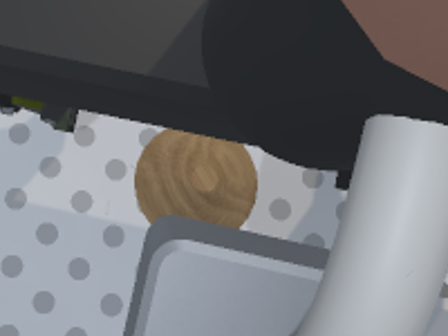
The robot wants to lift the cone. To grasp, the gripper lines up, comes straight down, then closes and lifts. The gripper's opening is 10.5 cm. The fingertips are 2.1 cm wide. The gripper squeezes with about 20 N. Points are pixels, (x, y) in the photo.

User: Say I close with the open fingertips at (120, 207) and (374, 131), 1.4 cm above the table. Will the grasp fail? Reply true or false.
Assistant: true
